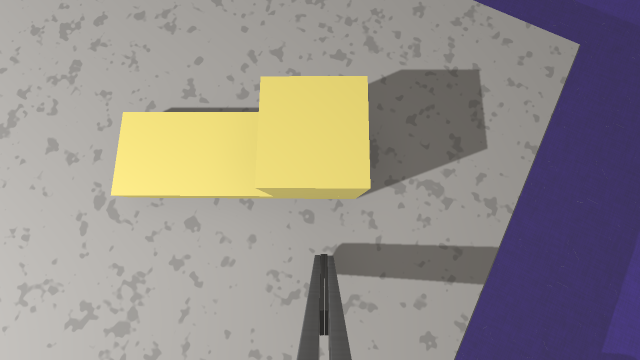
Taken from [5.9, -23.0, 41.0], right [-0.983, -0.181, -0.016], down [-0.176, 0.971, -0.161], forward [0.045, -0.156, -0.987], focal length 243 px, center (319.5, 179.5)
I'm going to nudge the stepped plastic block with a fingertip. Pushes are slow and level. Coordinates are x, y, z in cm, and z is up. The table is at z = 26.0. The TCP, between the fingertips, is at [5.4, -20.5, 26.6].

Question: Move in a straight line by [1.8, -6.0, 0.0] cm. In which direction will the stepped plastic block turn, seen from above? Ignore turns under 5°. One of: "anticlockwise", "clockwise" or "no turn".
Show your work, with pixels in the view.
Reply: The push goes from [324, 264] to [312, 158].
In the view, it goes mostly up.
The center of mass is at [271, 150]. Projected to the push's height, it's at [275, 157].
The push's line passes right of the center of mass.
Pushing up, right of the center of mass, turns it counterclockwise.
Answer: anticlockwise

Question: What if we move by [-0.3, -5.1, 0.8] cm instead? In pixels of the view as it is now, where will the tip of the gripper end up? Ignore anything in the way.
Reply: [344, 176]

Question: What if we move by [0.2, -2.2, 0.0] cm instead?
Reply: [327, 225]
